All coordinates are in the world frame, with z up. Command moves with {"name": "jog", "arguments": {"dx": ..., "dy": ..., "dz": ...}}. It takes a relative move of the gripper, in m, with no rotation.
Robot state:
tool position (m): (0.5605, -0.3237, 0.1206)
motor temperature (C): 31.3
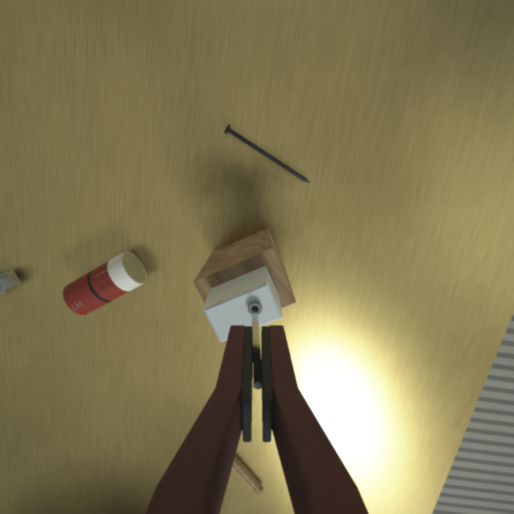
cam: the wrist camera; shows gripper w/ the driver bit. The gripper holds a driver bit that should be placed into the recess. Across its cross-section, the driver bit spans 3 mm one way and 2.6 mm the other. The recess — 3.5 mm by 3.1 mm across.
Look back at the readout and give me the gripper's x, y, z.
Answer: (0.5605, -0.3237, 0.1206)
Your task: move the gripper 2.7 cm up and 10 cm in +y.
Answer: {"name": "jog", "arguments": {"dx": 0.0000, "dy": 0.1000, "dz": 0.0270}}
